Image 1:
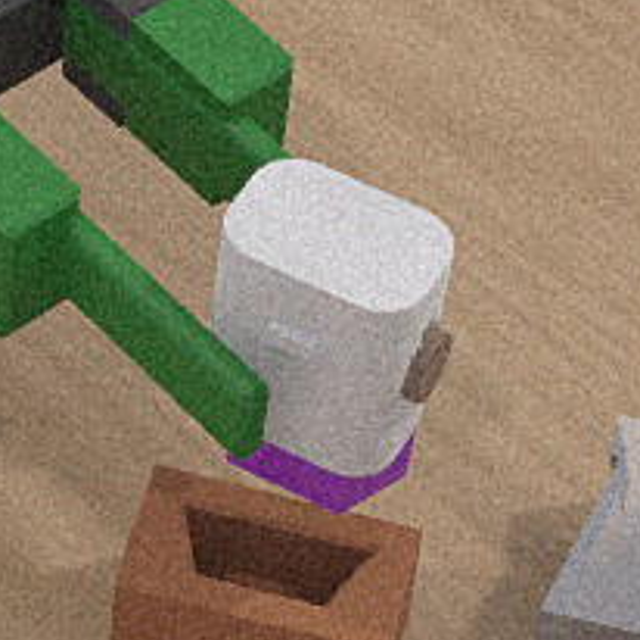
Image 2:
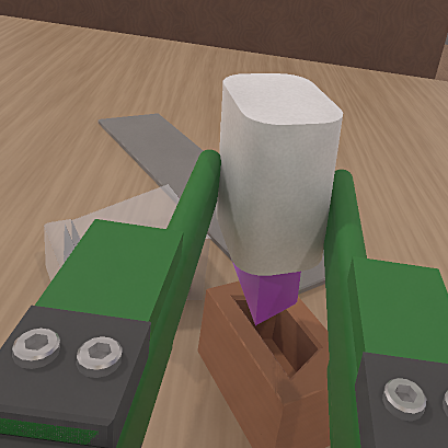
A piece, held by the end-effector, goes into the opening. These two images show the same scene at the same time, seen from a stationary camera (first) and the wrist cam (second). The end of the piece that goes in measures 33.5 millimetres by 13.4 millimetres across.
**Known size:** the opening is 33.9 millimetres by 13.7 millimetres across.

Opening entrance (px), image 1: [269, 555]
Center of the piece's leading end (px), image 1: [300, 464]
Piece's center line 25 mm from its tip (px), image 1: [316, 367]
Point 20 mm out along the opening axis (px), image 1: [276, 488]
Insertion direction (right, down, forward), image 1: [0.02, 0.63, 0.78]
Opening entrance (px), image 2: [280, 327]
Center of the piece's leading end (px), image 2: [262, 282]
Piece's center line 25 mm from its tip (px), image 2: [269, 207]
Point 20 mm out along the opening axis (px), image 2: [291, 273]
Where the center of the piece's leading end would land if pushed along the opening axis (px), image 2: [253, 329]
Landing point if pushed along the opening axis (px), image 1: [293, 523]
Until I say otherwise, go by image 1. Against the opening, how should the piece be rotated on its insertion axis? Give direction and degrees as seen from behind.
Anticlockwise 14°
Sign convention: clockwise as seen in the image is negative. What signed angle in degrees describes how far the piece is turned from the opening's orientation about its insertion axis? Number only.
-14
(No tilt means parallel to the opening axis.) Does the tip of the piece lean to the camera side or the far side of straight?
It leans to the camera side, by 4°.
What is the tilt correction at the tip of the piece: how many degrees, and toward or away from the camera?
4° away from the camera
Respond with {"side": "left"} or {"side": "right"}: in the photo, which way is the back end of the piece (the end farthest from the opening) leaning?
{"side": "right"}
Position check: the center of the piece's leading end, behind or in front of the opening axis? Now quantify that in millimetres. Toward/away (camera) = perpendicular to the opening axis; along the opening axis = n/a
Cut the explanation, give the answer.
8 mm behind
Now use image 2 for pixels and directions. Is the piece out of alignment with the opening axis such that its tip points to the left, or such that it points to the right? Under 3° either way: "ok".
Right
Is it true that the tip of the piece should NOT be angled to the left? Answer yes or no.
no
